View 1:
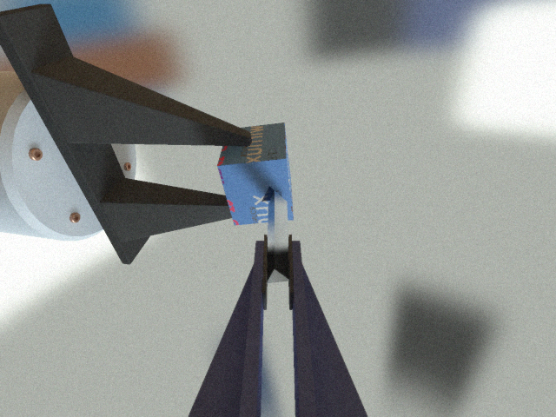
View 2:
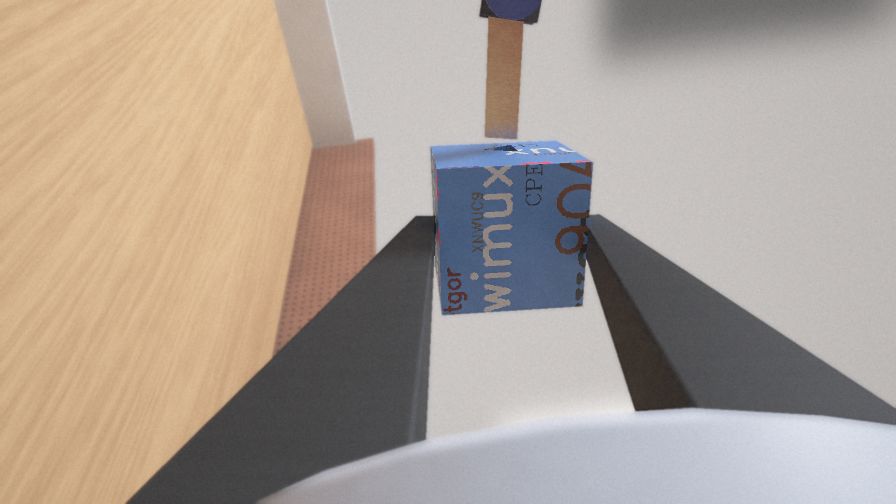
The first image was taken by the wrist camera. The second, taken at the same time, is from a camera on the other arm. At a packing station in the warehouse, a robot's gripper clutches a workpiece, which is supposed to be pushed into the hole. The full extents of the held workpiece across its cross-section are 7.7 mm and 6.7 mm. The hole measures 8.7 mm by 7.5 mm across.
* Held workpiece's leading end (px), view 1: (276, 198)
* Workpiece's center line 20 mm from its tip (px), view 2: (507, 42)
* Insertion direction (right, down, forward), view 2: [0.03, 0.93, 0.36]
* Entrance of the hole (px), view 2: (503, 148)
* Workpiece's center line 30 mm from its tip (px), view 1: (276, 257)
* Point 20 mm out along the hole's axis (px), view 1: (270, 229)
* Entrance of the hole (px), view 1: (271, 195)
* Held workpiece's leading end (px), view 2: (503, 137)
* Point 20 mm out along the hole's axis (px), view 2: (504, 54)
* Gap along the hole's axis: 2.2 mm

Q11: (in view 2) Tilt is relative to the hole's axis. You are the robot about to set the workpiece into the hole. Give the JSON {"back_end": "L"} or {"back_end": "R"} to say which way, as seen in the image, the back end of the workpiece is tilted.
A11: {"back_end": "R"}

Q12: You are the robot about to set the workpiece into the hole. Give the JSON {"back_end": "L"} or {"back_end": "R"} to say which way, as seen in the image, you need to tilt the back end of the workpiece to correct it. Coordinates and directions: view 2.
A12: {"back_end": "L"}
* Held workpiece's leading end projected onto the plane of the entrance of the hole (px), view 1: (276, 195)

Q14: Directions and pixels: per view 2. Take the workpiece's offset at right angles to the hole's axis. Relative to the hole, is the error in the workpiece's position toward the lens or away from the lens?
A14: Away from the lens

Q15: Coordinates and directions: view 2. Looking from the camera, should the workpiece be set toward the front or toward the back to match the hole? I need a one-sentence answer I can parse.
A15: It should be set toward the front.
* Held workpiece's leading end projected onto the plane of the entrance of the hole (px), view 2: (503, 146)

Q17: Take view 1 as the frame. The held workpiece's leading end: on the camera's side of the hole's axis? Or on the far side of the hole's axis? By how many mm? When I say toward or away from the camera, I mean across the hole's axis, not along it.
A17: Camera's side, 0.1 mm
